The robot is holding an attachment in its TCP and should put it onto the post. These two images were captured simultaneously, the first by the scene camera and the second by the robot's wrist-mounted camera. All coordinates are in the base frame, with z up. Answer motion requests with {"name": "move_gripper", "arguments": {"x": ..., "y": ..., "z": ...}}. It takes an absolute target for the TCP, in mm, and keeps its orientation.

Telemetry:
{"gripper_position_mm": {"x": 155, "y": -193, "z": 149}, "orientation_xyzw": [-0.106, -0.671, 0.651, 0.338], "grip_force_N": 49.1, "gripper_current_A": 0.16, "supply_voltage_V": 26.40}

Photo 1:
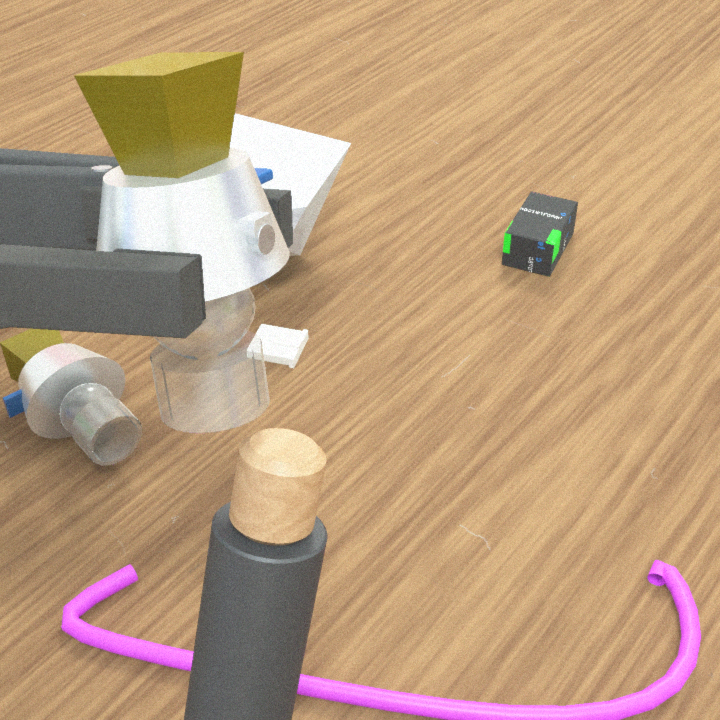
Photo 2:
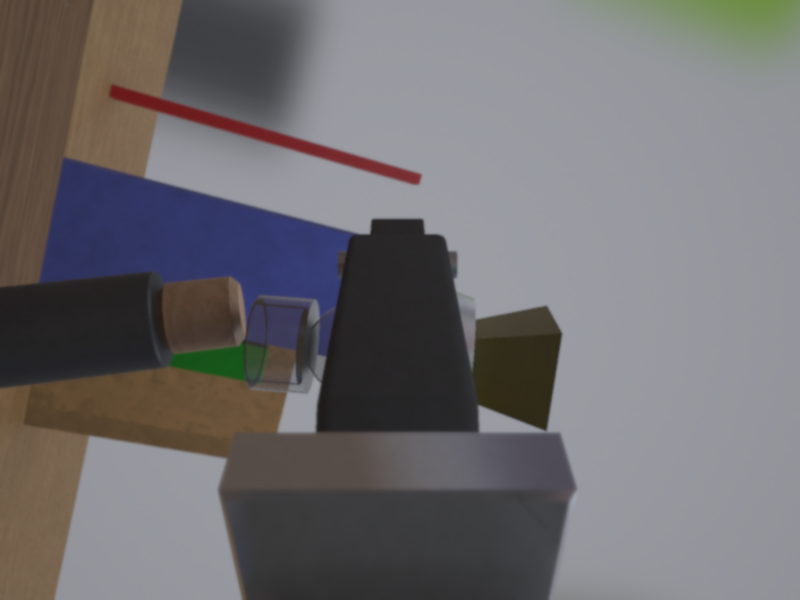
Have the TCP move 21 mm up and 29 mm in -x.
{"name": "move_gripper", "arguments": {"x": 126, "y": -193, "z": 170}}
